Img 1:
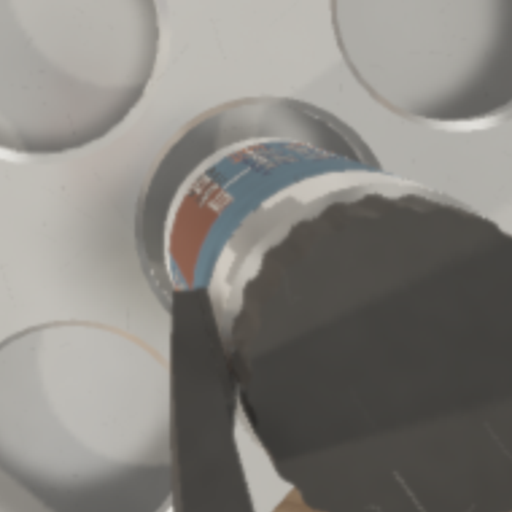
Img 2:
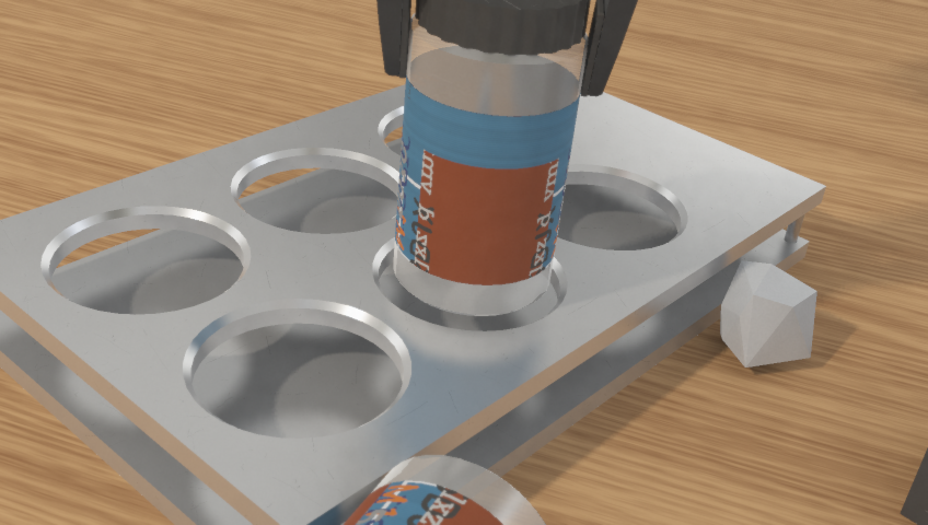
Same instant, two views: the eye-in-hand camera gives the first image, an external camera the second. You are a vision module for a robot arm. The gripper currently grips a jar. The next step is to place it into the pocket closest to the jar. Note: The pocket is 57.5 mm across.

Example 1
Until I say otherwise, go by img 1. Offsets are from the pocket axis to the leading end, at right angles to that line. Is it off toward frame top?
No

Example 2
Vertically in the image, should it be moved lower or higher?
Higher

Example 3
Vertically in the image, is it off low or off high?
Low
